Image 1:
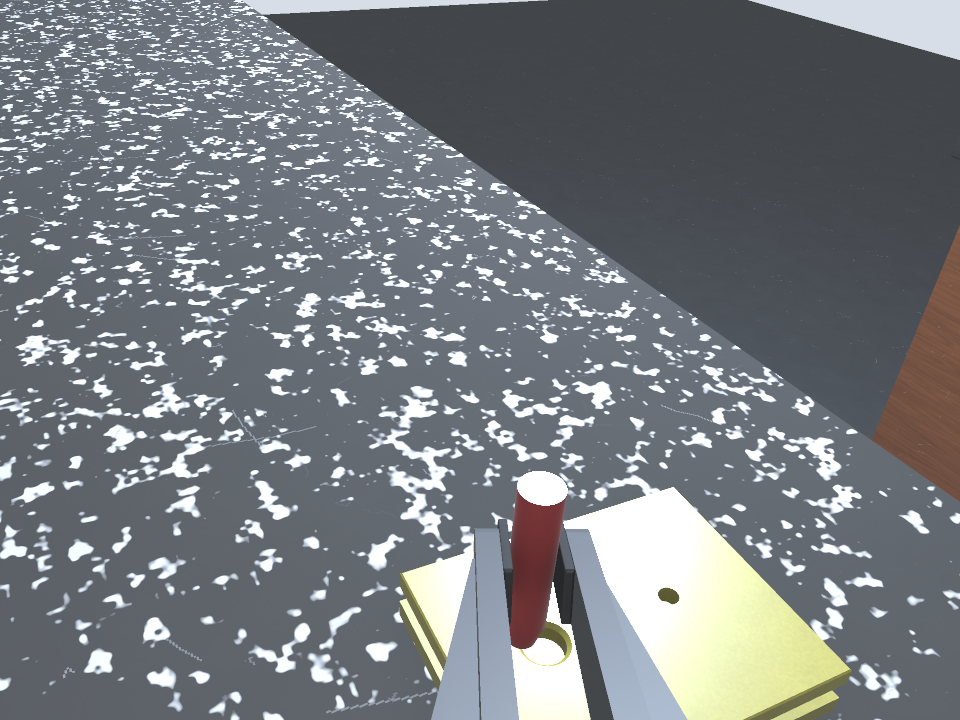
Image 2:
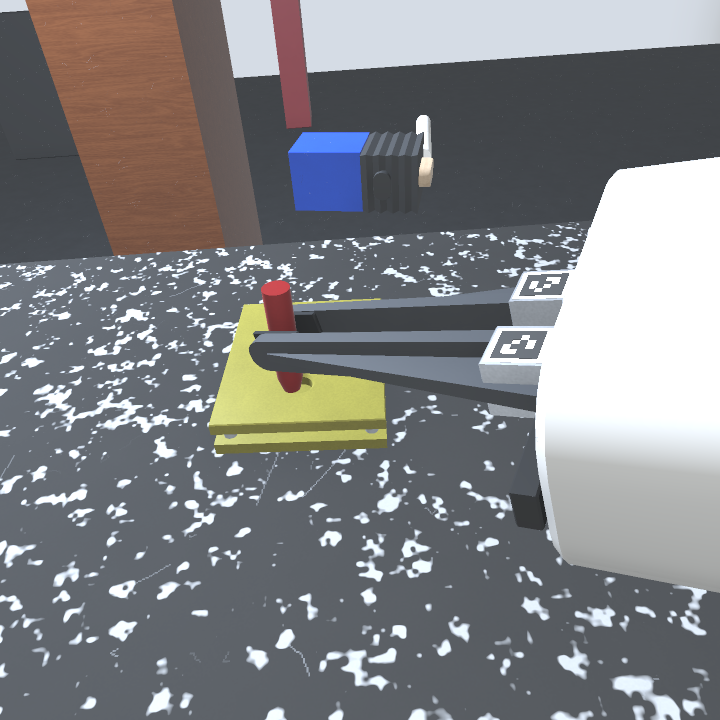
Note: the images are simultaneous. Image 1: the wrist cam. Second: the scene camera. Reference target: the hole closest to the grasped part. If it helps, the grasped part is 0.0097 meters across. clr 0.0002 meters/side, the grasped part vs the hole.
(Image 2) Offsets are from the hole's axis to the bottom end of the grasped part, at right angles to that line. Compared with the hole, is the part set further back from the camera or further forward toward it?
Further forward
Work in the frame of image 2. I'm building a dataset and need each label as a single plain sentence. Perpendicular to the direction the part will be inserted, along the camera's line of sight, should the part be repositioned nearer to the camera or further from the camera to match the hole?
It should be repositioned further from the camera.
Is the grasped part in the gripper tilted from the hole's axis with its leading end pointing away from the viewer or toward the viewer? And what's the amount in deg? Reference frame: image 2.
0 deg
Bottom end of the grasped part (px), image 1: [521, 636]
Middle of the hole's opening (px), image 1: [544, 642]
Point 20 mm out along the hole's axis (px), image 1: [555, 581]
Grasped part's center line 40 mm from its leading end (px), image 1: [540, 502]
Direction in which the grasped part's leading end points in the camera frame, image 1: [-0.06, 0.83, 0.55]
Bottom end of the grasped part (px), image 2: [292, 387]
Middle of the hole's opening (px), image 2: [299, 383]
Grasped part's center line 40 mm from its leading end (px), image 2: [277, 297]
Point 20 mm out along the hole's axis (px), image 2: [292, 341]
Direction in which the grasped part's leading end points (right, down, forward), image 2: [0.05, 0.78, 0.62]
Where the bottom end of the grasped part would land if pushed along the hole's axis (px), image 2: [292, 392]
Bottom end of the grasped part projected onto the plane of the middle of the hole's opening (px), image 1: [520, 643]
